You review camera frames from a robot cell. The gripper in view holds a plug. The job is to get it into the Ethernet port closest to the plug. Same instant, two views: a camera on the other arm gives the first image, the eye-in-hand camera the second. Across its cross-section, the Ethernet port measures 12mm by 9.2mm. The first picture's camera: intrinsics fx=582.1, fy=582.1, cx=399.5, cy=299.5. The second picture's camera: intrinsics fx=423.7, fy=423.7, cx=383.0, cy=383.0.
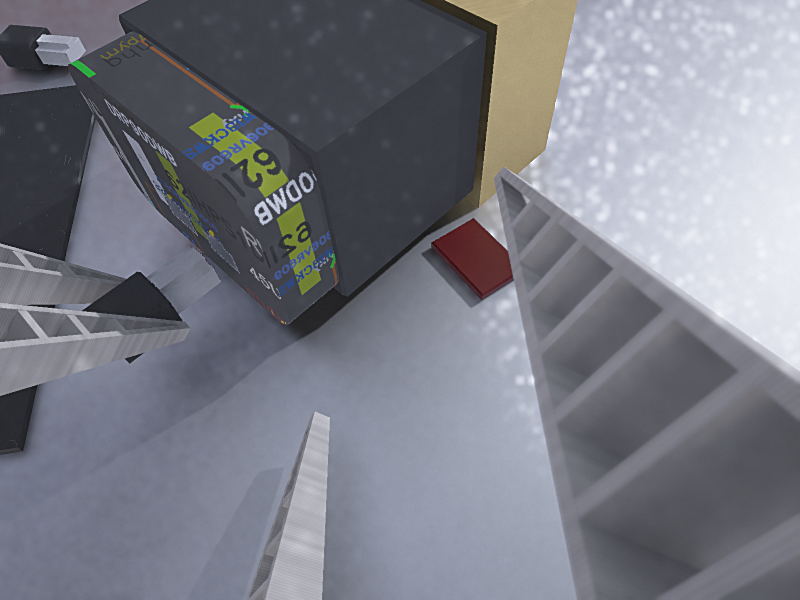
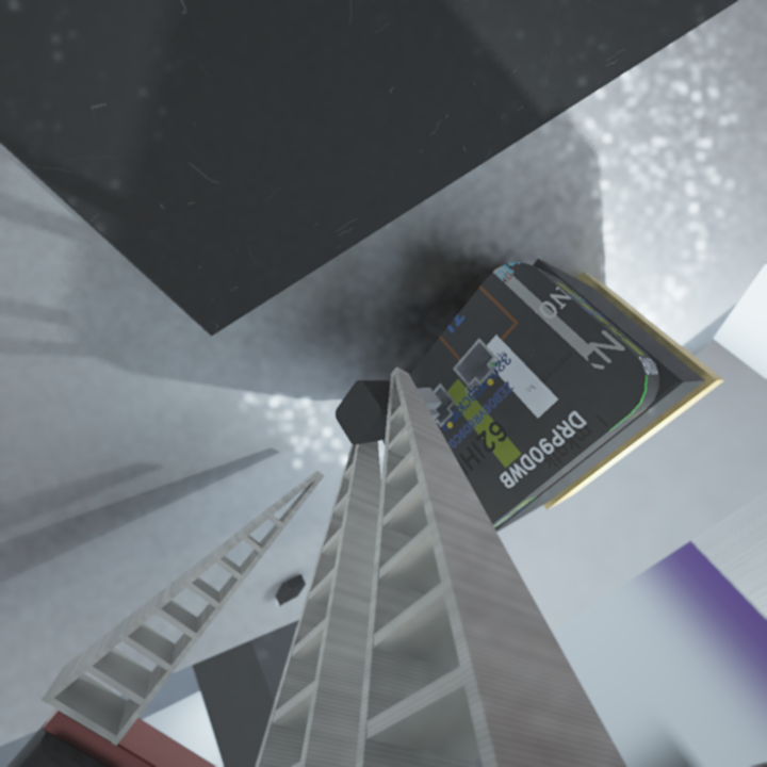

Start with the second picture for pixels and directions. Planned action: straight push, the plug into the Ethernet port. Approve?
Yes. It's lined up and straight, so slide it straight in.
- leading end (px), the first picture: (205, 263)
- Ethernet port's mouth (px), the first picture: (221, 251)
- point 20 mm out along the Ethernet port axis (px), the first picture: (163, 294)
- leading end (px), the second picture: (426, 406)
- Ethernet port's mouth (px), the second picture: (435, 406)
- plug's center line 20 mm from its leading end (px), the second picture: (386, 410)
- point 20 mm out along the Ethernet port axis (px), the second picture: (398, 409)
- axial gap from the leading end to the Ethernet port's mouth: 6 mm
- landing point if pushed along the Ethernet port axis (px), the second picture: (435, 405)
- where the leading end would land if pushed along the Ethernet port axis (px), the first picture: (221, 252)

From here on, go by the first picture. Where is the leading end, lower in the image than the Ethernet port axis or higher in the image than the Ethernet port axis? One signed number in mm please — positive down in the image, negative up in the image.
0
